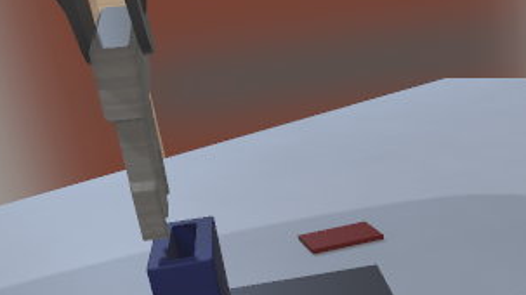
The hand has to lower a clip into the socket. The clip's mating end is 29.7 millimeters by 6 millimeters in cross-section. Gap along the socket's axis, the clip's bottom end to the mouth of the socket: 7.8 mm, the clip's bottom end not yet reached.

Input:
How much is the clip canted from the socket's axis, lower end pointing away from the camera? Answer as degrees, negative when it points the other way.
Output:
12

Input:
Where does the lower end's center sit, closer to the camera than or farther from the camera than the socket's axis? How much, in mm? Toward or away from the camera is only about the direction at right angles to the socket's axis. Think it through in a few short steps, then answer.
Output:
Lower end at (156, 214), socket at (182, 240)
Gap along the axis ≈ 7.8 mm
Pushed straight in, it lands at (164, 244)
Its miss has a component of 0.9 px closer to the camera
Scale that way ≈ 1.09 px/mm
Offset = 0.9 / 1.09 = 0.8 mm
So: 0.8 mm closer

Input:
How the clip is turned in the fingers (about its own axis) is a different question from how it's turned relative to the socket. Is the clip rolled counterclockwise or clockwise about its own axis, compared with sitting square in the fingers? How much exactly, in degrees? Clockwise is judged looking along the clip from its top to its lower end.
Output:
1° clockwise

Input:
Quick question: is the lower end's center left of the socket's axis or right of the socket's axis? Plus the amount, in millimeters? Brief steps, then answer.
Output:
Lower end at (156, 214), socket at (182, 240)
Gap along the axis ≈ 7.8 mm
Pushed straight in, it lands at (164, 244)
Its miss has a component of 18.7 px left
Scale that way ≈ 4.03 px/mm
Offset = 18.7 / 4.03 = 4.6 mm
So: 4.6 mm left
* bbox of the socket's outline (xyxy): [165, 222, 197, 260]
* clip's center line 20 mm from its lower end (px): (139, 134)
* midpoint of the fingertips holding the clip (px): (122, 54)
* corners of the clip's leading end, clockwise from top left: (145, 192), (169, 189), (168, 238), (142, 241)
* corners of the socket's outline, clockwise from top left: (171, 226), (197, 222), (194, 256), (165, 260)
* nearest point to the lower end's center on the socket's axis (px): (175, 210)
